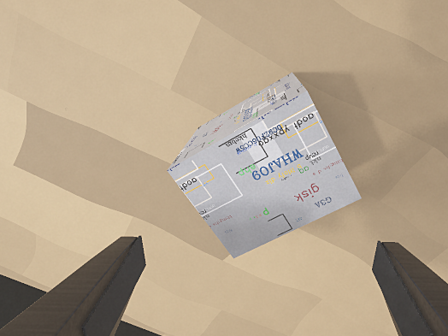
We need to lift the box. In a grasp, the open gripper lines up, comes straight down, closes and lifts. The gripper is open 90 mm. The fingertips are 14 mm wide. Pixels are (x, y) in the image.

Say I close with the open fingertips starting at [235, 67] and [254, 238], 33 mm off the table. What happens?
It's held firmly, and lifts cleanly.
